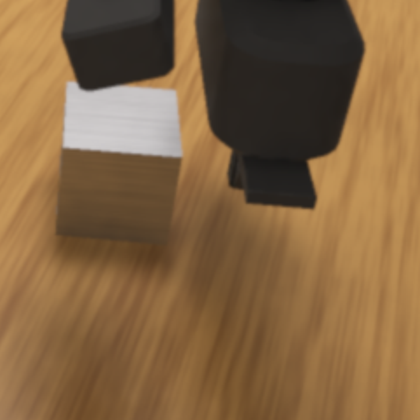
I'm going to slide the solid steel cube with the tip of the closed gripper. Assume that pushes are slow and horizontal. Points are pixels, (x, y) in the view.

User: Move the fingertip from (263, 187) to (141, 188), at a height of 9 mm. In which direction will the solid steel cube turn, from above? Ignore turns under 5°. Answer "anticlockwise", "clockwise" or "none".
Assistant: none

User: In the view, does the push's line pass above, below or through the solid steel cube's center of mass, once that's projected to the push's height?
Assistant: Through it

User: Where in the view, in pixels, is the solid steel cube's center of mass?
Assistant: (116, 161)

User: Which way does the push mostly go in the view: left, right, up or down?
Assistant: left
